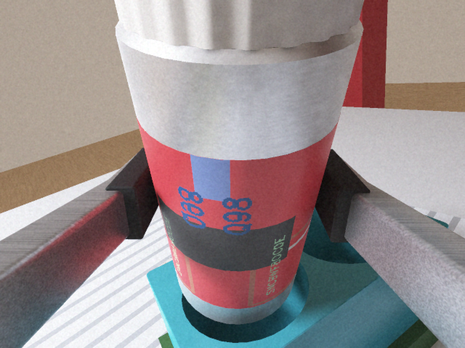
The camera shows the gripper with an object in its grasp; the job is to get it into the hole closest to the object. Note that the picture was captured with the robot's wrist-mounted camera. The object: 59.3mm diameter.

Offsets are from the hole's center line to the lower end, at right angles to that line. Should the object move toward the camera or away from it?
toward
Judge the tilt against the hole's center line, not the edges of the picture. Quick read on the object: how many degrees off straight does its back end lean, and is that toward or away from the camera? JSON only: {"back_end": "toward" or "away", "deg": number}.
{"back_end": "toward", "deg": 19.4}
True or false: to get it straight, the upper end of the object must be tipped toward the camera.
False
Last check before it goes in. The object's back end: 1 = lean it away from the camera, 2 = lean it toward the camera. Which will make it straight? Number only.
1
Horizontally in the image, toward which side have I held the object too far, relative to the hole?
The left.
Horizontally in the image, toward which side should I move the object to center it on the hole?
The right.
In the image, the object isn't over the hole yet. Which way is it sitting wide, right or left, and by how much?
Left, 2 mm
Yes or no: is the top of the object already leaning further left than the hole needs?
no
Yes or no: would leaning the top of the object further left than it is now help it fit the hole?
yes
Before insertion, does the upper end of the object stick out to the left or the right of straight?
right
